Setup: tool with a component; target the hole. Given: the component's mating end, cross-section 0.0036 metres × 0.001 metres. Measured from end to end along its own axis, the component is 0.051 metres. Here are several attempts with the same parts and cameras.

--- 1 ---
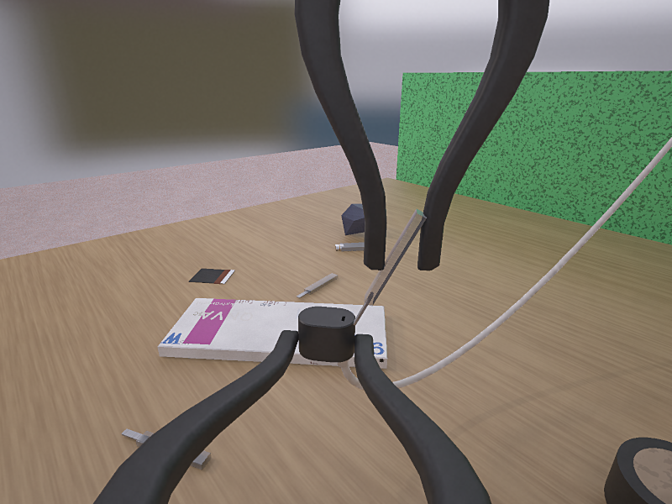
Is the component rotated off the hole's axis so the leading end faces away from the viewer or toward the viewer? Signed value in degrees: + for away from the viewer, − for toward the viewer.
1.4
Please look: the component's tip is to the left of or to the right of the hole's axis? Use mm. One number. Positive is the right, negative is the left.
5
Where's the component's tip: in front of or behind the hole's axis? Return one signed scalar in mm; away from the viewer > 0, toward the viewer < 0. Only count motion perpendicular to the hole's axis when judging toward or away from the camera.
-5
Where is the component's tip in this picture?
[354, 323]
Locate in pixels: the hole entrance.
[343, 318]
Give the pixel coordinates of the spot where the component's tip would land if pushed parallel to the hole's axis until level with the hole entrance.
[354, 325]

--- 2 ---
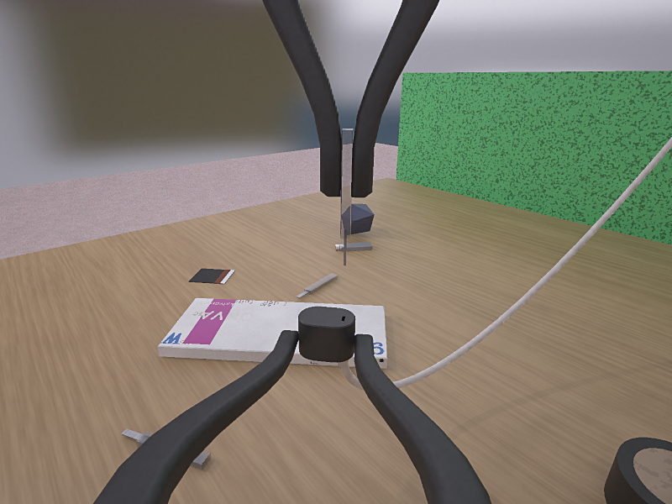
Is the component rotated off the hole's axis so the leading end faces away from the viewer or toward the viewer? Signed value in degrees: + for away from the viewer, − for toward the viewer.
0.0
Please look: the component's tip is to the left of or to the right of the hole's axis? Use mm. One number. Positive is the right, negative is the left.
0
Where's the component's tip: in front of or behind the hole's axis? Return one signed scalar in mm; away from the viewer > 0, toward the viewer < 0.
2
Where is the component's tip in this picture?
[344, 264]
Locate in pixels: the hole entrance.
[343, 318]
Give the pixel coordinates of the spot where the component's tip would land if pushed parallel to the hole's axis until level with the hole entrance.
[343, 315]

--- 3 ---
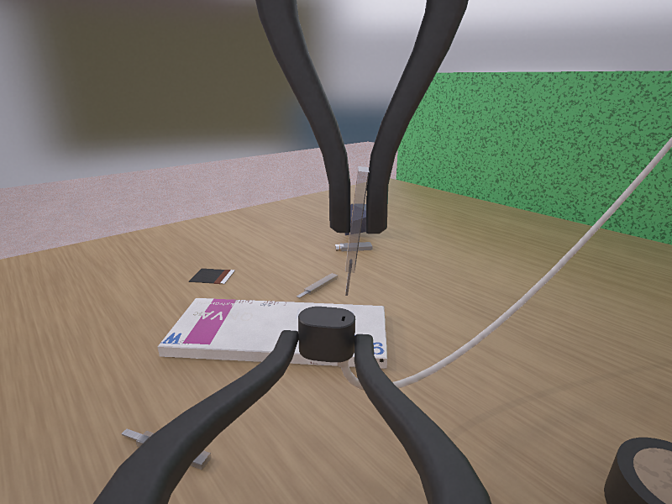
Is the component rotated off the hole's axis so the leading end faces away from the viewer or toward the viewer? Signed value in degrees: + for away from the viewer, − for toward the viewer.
4.0
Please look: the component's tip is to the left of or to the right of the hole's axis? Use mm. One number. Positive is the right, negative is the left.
1
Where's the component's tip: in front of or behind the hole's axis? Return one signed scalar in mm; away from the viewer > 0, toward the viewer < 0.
2
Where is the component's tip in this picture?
[346, 293]
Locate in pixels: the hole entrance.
[343, 318]
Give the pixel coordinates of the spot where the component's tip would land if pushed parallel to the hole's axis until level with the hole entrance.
[346, 316]

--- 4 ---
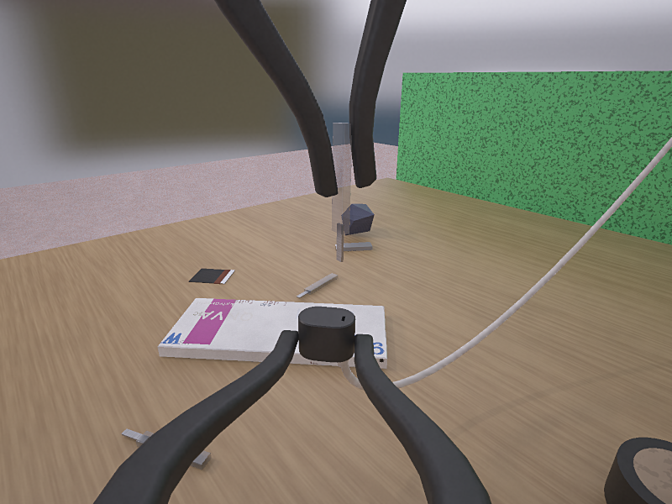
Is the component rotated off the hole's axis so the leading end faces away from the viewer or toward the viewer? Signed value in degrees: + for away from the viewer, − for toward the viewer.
-1.6
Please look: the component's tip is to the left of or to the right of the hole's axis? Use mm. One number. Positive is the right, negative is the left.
-2
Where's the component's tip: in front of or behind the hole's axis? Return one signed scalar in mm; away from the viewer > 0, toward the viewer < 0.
1
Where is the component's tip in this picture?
[339, 260]
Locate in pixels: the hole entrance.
[343, 318]
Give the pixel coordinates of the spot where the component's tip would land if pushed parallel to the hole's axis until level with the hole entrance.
[338, 317]

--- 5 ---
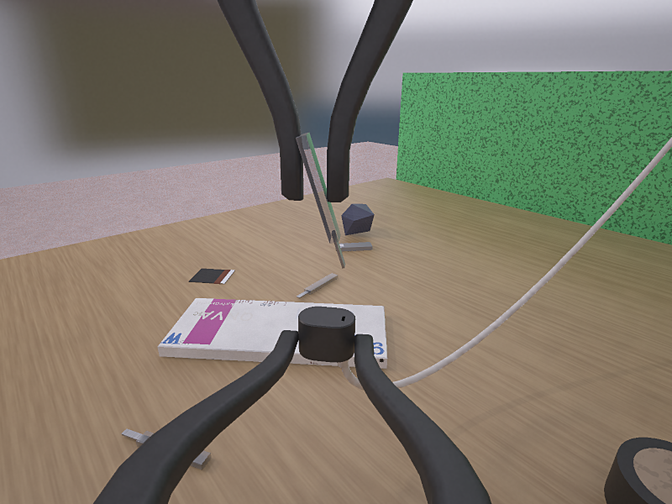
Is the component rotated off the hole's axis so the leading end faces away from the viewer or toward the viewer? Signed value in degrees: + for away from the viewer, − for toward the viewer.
1.7
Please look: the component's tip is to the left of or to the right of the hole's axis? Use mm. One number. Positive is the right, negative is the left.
0
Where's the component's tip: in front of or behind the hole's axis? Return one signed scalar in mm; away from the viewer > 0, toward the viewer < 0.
-1
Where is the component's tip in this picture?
[343, 266]
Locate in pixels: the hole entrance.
[343, 318]
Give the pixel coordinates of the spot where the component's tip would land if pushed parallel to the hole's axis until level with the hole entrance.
[342, 320]

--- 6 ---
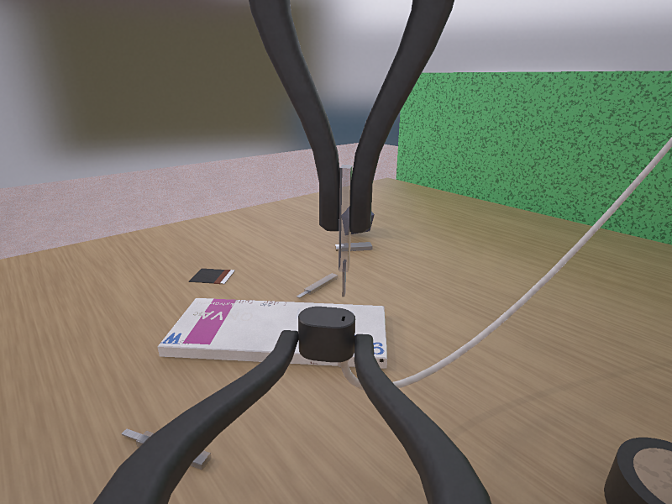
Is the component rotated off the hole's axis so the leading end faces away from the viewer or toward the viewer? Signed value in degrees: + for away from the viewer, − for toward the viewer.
0.0
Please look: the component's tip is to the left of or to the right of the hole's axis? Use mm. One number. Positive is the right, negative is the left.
0
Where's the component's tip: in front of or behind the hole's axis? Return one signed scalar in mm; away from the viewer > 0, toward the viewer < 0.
0
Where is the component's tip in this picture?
[343, 295]
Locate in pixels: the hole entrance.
[343, 318]
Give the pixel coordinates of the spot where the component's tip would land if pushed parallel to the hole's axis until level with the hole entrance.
[343, 318]

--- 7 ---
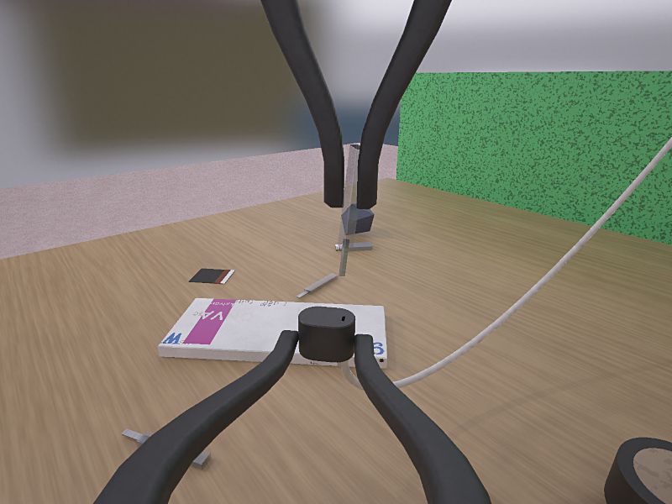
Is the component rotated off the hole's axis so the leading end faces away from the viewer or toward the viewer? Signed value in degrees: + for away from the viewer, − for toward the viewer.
-20.1
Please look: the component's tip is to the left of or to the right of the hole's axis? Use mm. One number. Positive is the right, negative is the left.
-1
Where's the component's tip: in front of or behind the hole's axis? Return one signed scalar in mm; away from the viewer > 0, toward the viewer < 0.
1
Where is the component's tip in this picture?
[341, 276]
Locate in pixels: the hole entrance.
[343, 318]
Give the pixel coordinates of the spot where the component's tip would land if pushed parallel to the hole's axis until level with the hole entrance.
[341, 317]

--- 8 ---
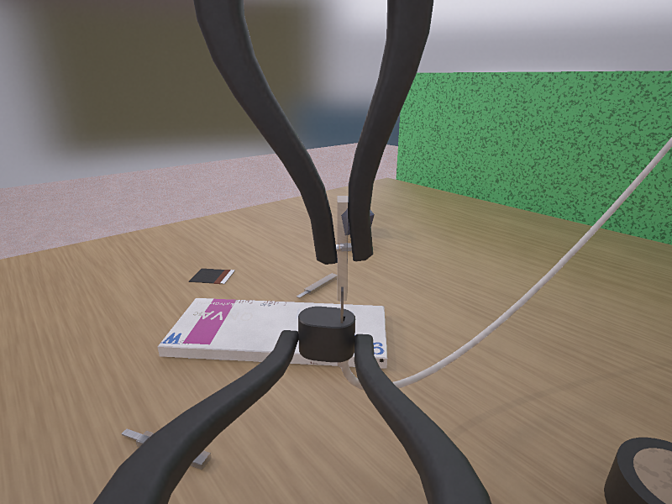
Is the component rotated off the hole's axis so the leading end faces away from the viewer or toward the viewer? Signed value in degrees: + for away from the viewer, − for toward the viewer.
4.0
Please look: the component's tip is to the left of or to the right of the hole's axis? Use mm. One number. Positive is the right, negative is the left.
-1
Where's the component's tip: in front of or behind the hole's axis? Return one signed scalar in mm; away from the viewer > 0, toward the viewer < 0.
-3
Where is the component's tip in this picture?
[341, 320]
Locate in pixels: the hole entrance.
[343, 318]
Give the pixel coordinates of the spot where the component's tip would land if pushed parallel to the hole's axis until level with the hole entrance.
[341, 322]
